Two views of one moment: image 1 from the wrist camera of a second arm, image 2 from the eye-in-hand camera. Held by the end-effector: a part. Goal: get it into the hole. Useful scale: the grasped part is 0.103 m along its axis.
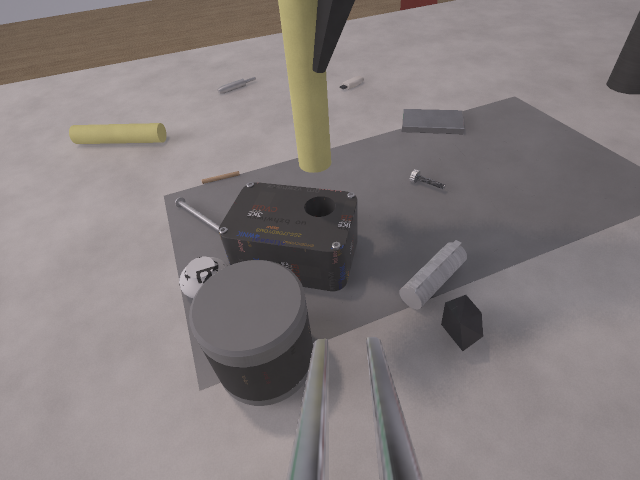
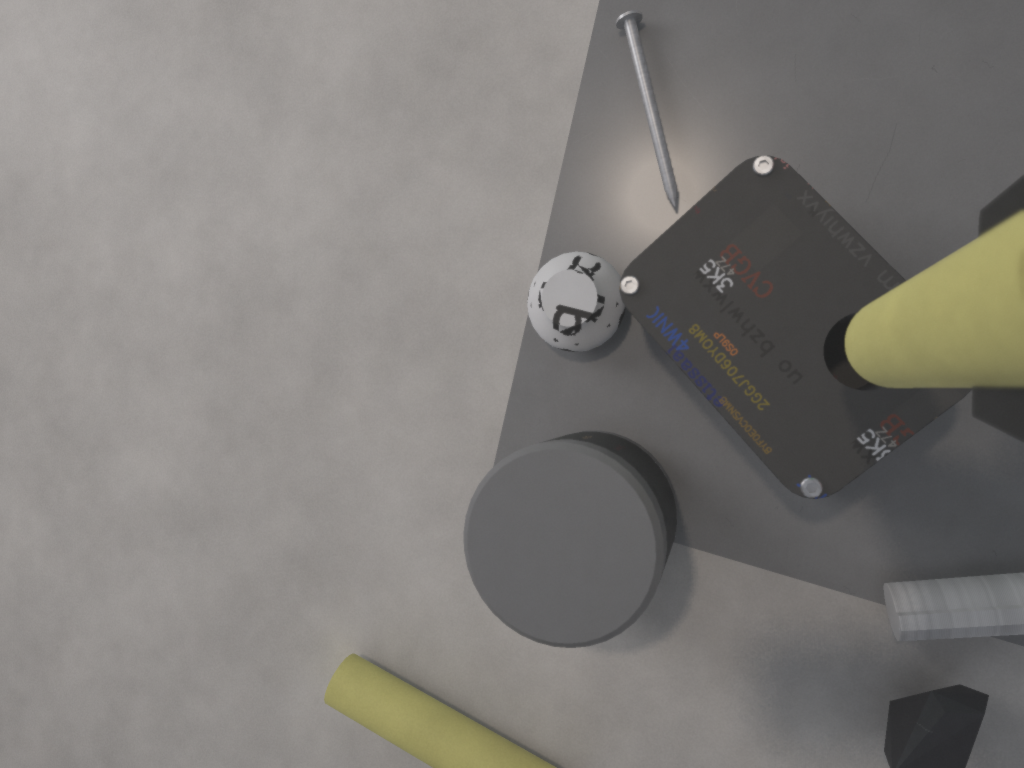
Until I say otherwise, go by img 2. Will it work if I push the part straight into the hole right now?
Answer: Yes. It's lined up and straight, so guide it straight in.
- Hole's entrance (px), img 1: [319, 206]
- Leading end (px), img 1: [315, 163]
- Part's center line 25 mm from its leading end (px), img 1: [312, 128]
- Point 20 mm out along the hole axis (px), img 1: [317, 184]
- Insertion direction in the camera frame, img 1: [0.07, 0.70, 0.71]
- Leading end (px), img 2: [894, 342]
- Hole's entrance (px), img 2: [866, 350]
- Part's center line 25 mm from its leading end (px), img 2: [923, 334]
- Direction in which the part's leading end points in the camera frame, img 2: [0.30, 0.01, 0.96]
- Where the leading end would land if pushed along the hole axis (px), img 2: [864, 350]
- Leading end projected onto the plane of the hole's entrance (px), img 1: [319, 206]
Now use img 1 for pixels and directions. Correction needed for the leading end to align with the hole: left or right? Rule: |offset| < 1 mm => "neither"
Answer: neither
